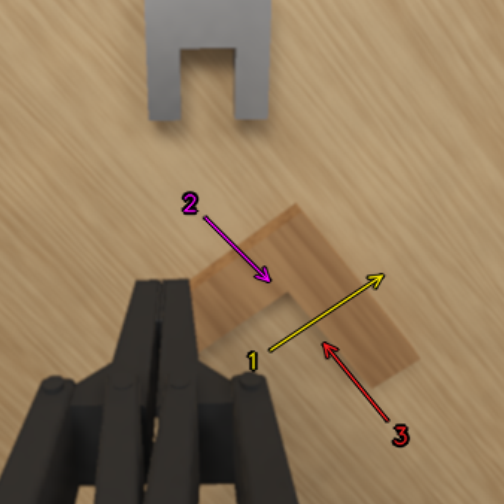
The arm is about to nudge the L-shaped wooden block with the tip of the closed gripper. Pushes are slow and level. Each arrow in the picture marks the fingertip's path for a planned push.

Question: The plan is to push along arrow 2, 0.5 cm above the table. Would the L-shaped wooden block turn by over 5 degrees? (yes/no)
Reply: no
